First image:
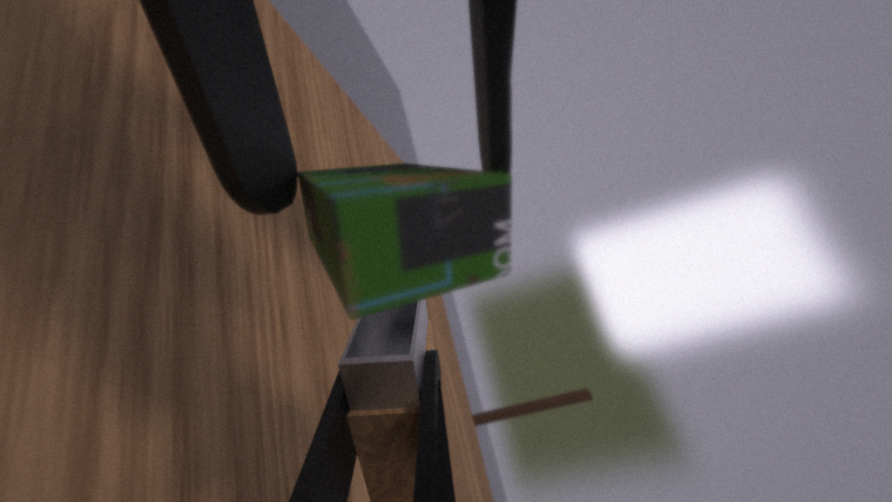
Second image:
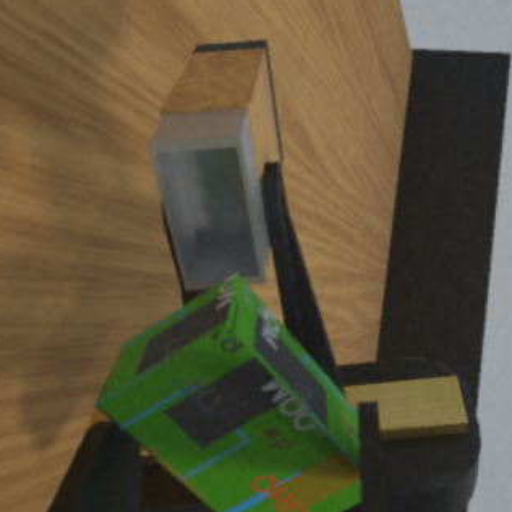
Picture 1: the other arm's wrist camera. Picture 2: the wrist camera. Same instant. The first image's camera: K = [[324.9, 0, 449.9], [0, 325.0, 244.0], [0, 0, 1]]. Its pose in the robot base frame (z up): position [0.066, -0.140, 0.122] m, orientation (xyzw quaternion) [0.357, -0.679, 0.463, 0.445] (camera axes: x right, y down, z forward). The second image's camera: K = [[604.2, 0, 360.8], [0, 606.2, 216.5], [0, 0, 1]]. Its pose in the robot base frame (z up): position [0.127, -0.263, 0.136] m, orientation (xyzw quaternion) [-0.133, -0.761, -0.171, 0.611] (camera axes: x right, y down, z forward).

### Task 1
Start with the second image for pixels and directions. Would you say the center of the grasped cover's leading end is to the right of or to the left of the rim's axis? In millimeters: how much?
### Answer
13 mm right

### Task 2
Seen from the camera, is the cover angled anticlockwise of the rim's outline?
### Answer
Yes

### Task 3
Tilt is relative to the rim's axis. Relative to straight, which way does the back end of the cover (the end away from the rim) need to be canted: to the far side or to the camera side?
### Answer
Far side

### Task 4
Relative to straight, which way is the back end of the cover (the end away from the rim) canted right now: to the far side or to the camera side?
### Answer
Camera side

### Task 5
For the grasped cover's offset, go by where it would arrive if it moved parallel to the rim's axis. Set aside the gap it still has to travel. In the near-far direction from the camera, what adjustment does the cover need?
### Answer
Move it nearer the camera.

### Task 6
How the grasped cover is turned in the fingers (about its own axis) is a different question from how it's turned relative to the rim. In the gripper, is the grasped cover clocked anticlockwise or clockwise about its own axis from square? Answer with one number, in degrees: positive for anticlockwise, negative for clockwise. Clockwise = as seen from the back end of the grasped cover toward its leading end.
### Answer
+29
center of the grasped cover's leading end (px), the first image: [390, 254]
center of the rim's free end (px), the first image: [388, 317]
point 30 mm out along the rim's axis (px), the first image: [368, 206]
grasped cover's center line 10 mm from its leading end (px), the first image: [384, 198]
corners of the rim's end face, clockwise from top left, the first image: [370, 286], [423, 283], [413, 360], [337, 364]
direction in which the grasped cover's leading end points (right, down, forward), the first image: [0.05, 0.95, 0.31]
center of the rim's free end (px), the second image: [211, 218]
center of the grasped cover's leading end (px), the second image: [253, 386]
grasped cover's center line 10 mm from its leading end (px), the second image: [249, 430]
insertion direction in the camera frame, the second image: [-0.07, -0.51, 0.86]
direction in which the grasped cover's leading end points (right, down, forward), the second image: [-0.09, -0.41, 0.91]
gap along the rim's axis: 26 mm
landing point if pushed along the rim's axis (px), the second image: [263, 291]
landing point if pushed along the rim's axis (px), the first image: [408, 367]
